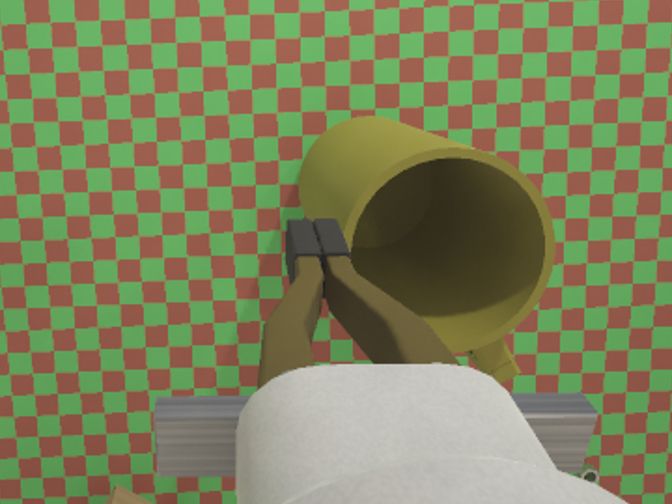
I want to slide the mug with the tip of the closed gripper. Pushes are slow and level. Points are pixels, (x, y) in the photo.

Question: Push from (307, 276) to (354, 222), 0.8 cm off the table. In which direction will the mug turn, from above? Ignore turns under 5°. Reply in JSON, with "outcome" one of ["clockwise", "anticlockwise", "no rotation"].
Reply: {"outcome": "no rotation"}
